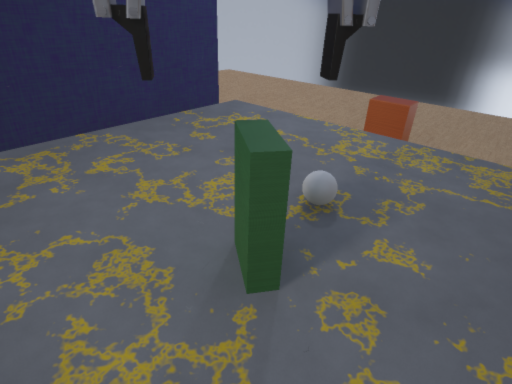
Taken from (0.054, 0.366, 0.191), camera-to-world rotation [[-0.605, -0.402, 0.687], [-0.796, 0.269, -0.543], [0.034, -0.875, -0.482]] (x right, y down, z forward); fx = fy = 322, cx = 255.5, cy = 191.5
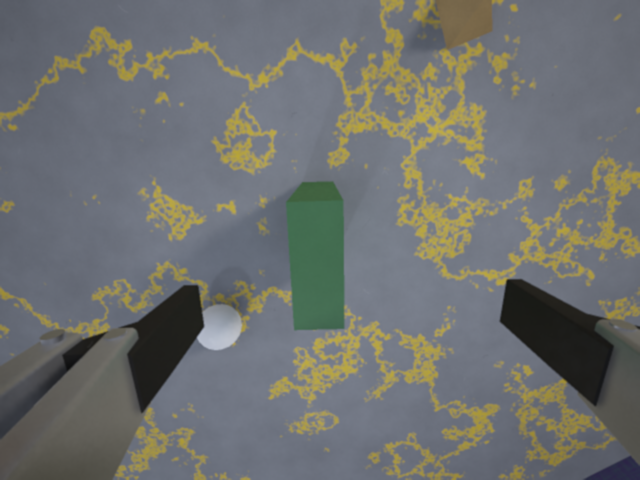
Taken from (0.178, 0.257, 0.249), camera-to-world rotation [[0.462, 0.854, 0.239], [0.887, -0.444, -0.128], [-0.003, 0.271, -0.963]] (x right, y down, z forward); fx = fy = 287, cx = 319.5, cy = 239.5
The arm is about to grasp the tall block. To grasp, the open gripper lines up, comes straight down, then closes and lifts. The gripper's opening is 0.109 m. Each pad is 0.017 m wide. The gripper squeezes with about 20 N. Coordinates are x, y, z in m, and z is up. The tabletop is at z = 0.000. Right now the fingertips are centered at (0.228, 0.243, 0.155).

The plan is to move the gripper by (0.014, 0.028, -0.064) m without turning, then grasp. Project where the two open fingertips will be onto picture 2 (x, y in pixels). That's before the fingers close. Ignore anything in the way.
(299, 251) and (488, 247)

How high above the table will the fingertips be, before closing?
0.091 m

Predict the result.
A finger hits the tall block on the way in.

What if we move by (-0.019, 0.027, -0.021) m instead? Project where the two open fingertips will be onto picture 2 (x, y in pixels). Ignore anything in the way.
(251, 214) and (522, 209)

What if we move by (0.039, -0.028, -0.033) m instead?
(223, 358) and (433, 354)

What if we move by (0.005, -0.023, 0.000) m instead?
(158, 342) and (447, 337)

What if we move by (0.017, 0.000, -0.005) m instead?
(230, 334) and (508, 330)
